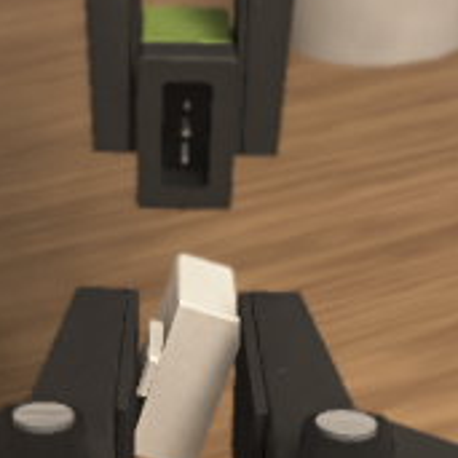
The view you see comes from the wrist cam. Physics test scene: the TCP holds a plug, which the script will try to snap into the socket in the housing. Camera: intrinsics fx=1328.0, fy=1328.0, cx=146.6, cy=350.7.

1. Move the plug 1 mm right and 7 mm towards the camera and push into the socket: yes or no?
No. Swing the plug's tail end 5° away from the camera, pivoting on its leading end. Twist it 17° counterclockwise, as seen from its tail end. Then make that move, and slide it straight in.
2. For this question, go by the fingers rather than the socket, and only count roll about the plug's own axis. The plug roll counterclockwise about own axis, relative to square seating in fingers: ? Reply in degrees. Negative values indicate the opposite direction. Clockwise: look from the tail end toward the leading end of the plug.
-17
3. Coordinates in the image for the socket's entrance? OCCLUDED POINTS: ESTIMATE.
(185,135)
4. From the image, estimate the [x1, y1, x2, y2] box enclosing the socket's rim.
[159, 81, 213, 188]
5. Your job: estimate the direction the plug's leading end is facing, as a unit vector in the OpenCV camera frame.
[0.02, -0.35, 0.93]
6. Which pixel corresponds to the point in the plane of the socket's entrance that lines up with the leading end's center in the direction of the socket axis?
(183,181)
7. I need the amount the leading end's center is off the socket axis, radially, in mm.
7 mm
